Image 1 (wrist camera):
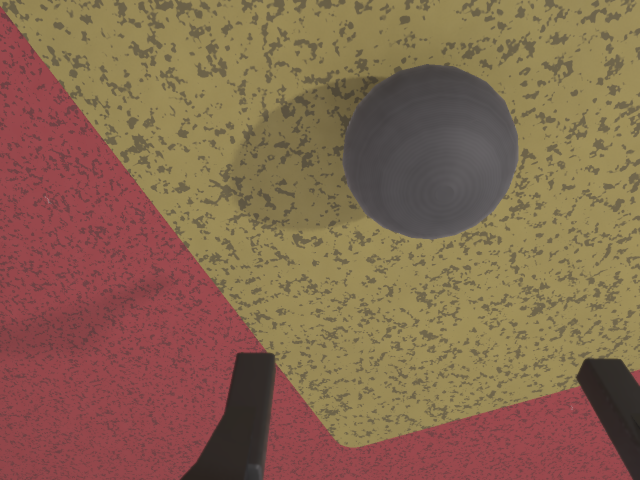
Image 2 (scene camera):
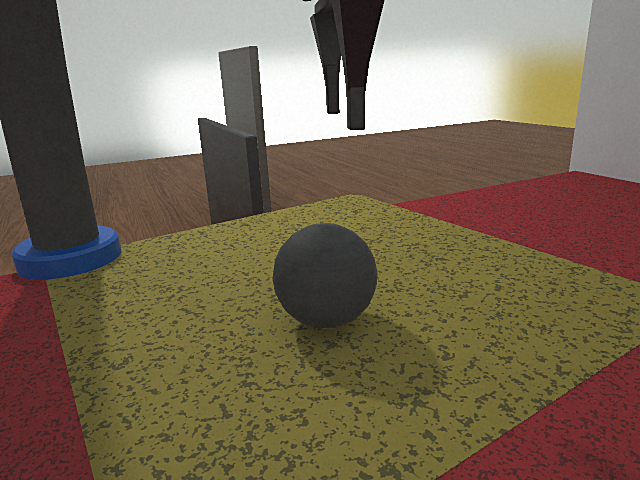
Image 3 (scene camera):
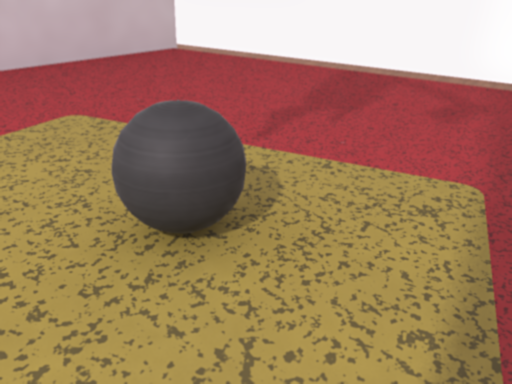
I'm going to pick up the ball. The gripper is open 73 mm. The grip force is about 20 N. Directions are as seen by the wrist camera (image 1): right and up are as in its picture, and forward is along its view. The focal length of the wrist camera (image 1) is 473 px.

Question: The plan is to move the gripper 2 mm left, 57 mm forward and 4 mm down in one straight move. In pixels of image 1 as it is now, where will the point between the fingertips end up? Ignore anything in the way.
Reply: (385, 334)

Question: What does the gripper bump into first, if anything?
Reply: Nothing

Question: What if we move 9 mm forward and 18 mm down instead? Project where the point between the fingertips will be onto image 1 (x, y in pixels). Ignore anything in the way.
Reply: (418, 423)

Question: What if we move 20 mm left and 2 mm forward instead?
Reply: (343, 363)
